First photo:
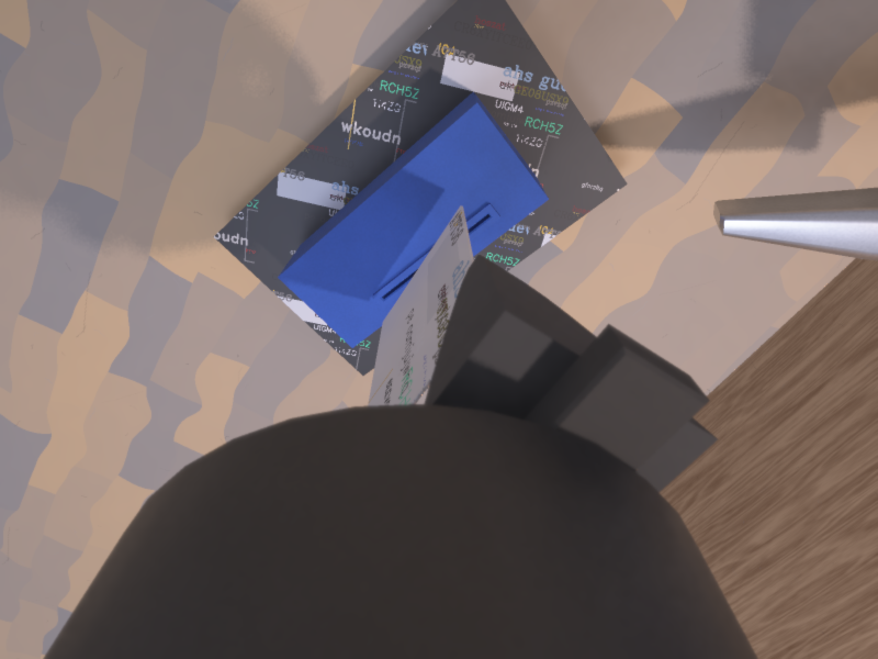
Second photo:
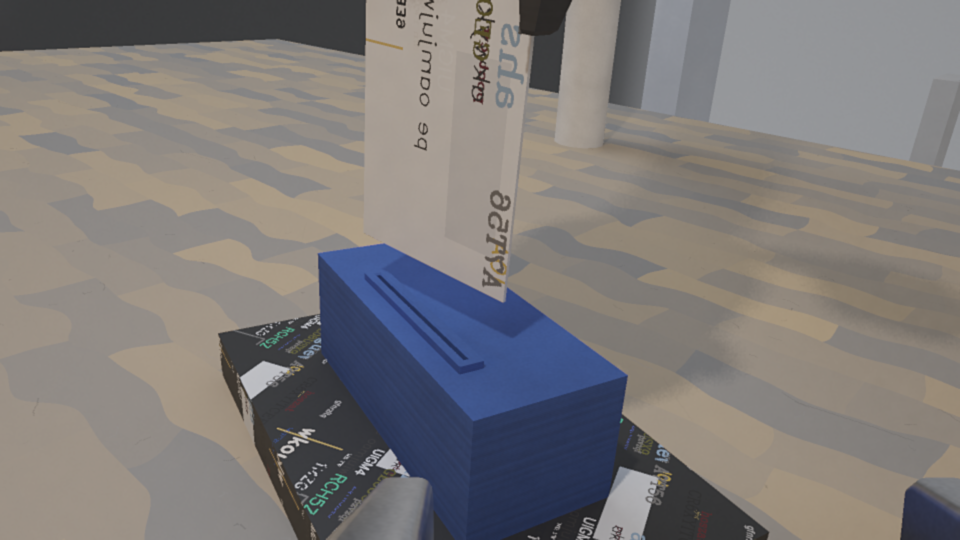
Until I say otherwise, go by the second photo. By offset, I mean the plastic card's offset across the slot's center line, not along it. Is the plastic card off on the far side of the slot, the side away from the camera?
Yes

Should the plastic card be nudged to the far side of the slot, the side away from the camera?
No

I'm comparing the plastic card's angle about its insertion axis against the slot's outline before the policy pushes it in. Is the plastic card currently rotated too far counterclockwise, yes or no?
Yes.

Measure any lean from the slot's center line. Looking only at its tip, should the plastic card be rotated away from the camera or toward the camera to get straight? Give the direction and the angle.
Toward the camera, 2°

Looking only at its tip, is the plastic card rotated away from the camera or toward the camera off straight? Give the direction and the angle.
Away from the camera, 2°

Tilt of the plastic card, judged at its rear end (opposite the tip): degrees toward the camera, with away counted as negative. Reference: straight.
2°

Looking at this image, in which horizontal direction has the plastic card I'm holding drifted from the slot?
To the right.

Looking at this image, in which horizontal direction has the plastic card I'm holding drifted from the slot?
To the right.
